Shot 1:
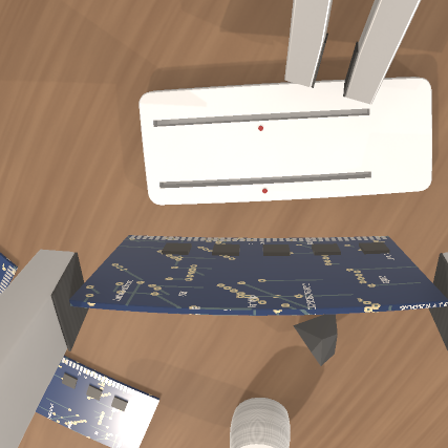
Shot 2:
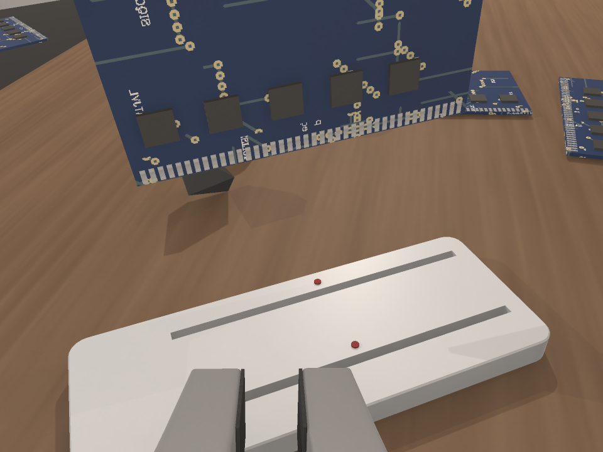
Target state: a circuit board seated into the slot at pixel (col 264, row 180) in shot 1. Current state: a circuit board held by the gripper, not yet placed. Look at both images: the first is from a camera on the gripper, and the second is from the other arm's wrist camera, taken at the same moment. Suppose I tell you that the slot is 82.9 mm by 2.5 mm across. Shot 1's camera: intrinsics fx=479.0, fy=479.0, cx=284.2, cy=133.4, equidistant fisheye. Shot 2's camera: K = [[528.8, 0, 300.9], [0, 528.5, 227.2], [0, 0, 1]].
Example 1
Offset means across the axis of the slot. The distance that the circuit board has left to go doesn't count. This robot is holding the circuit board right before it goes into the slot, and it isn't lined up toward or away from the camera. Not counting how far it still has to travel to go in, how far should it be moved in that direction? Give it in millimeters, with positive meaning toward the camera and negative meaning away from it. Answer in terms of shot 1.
+8.6 mm

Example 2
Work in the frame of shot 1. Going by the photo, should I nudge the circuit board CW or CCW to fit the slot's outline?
Nudge it 3.8° CCW.

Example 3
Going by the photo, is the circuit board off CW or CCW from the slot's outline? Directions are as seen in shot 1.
It's off 3.8° CW.

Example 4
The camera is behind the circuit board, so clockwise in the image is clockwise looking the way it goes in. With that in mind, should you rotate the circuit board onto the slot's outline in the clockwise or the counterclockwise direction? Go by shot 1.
Rotate it in the counterclockwise direction.

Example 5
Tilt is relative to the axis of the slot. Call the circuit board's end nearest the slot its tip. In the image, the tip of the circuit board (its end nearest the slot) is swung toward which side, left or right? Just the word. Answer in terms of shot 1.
left

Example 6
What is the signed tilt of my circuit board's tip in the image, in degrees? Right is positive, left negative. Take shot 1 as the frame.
-2.2°

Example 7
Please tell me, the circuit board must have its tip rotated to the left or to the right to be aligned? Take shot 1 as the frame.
To the right.

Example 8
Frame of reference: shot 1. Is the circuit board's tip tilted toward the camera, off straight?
No.
